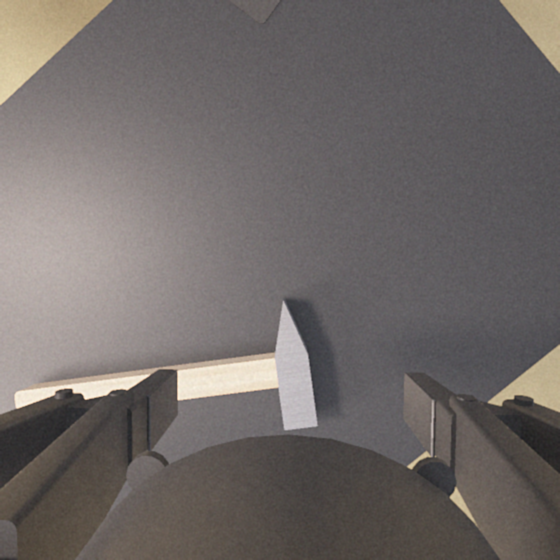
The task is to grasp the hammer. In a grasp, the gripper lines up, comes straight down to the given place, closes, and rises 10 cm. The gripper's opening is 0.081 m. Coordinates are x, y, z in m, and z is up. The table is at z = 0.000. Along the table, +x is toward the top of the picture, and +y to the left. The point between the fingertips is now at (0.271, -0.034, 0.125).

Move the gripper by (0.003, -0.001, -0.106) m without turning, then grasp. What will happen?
It's held firmly, and lifts cleanly.

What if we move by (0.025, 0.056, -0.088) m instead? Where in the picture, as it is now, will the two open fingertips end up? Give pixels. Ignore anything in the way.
(128, 299) and (263, 300)

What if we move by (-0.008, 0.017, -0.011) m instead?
(144, 401) and (351, 404)
